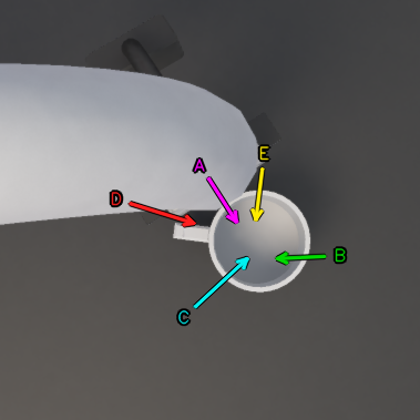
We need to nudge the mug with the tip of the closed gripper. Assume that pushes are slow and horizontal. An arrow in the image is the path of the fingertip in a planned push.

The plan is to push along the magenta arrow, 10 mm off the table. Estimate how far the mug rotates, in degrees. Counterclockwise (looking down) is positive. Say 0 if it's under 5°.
0

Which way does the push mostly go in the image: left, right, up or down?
down

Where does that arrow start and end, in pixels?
From (208, 178) to (236, 221)
